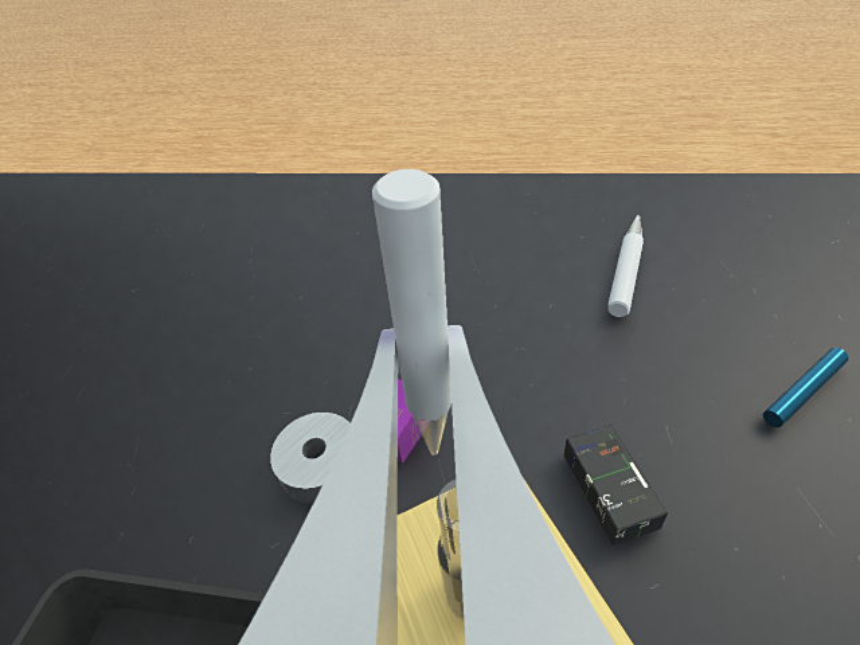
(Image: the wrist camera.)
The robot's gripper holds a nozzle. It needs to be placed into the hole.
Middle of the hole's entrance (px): (464, 503)
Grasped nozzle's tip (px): (434, 451)
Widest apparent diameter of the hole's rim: 41 px
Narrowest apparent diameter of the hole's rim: 39 px
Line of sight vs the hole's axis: 27°
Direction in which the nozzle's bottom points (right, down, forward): [0.05, 0.69, 0.72]
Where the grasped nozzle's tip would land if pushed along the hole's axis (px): (436, 466)
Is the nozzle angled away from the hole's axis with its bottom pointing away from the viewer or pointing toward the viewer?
Away
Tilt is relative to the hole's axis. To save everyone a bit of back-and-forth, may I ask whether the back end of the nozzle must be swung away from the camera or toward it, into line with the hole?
Away
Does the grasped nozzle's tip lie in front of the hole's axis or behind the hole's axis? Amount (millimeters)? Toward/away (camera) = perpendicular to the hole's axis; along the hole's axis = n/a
13 mm behind
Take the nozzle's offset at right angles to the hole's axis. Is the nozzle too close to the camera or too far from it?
Too far
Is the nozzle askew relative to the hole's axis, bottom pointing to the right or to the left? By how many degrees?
1° left
